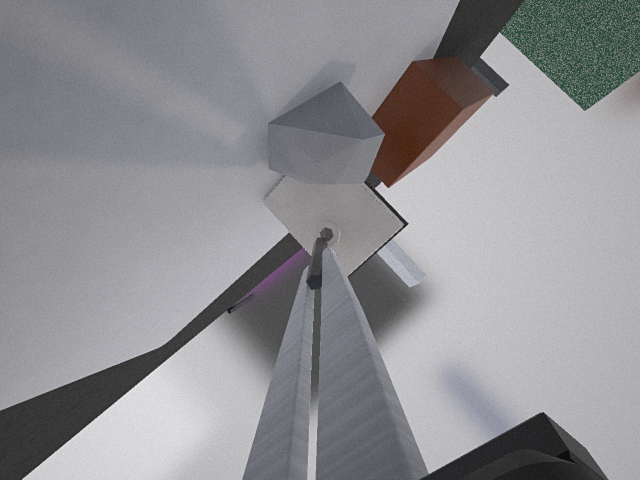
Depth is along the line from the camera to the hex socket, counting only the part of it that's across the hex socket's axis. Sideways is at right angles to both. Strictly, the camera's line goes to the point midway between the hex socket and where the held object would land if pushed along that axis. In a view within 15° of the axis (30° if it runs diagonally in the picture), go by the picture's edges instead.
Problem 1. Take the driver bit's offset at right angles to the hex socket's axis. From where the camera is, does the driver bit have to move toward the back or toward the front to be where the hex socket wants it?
front
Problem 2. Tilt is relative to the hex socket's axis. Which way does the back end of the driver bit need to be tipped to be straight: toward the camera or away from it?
The back end needs to be tipped away from the camera.
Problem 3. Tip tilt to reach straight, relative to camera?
11° toward the camera.
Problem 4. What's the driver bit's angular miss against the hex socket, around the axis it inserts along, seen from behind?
15 degrees counterclockwise
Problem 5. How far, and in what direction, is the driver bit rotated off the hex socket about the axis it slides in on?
15 degrees counterclockwise
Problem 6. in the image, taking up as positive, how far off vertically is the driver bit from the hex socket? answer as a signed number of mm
-3.5 mm
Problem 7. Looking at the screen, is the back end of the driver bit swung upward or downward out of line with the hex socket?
downward
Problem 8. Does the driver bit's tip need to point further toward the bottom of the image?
Yes
